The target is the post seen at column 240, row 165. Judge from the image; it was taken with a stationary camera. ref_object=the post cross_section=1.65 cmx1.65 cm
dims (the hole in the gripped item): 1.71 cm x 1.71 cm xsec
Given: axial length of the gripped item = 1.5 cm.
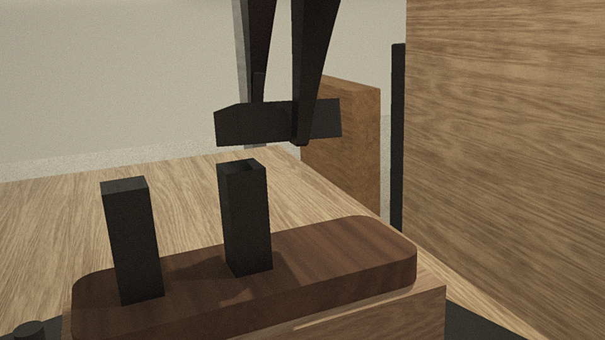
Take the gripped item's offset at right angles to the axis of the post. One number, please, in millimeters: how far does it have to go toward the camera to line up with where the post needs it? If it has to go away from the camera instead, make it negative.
+4 mm
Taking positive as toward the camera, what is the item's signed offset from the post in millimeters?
-4 mm
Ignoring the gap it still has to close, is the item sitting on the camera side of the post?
No
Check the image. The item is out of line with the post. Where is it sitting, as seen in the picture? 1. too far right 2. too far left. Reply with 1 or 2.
1
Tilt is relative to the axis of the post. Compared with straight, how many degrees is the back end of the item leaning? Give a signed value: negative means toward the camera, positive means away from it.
+14°
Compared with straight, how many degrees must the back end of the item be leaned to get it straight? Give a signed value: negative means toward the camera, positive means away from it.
-14°
